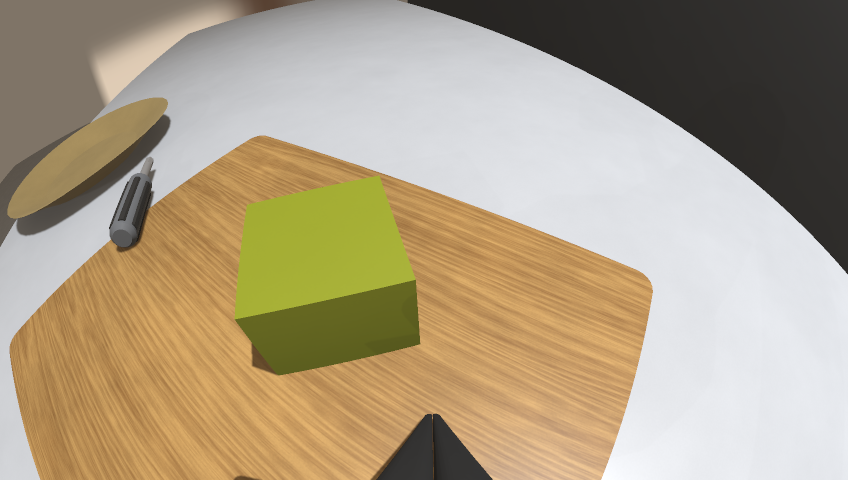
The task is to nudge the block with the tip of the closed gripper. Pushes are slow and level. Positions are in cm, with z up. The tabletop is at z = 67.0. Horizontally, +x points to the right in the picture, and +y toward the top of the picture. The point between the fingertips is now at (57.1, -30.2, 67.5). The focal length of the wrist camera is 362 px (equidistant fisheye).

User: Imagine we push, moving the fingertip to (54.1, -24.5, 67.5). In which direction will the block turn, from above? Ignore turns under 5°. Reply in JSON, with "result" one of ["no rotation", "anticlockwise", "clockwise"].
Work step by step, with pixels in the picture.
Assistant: The push goes from (432, 418) to (358, 285).
In the picture, it goes mostly up.
The center of mass is at (327, 273). Projected to the push's height, it's at (335, 295).
The push's line passes right of the center of mass.
Pushing up, right of the center of mass, turns it counterclockwise.
Answer: {"result": "anticlockwise"}
